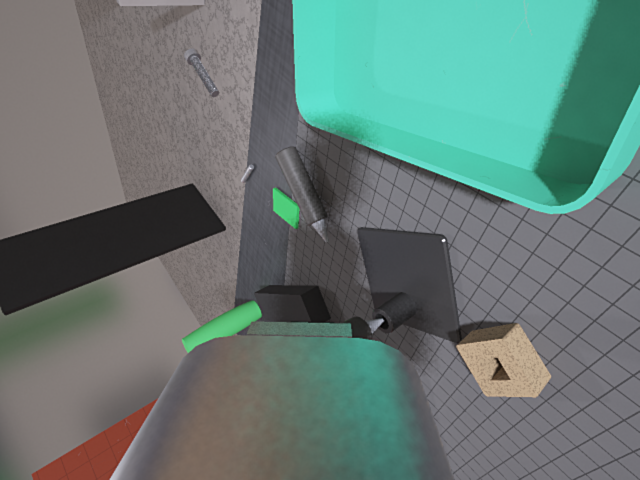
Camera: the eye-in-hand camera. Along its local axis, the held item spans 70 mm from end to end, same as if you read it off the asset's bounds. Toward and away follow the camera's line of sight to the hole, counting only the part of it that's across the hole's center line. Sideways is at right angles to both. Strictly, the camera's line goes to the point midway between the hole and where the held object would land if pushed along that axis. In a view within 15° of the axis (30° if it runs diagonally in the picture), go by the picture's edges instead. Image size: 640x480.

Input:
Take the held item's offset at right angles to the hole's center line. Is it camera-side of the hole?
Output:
Yes.
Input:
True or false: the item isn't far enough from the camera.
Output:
True
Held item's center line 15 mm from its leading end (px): (362, 330)
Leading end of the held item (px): (381, 320)
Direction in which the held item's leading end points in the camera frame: [0.75, -0.22, 0.62]
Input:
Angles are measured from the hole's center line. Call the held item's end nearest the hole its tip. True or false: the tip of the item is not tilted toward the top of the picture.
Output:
True
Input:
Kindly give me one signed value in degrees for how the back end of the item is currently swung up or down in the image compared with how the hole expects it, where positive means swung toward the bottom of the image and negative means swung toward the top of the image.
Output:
-6°
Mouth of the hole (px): (381, 321)
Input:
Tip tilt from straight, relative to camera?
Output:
9° away from the camera.
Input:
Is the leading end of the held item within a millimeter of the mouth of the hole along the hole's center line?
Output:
No
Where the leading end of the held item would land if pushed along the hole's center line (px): (394, 311)
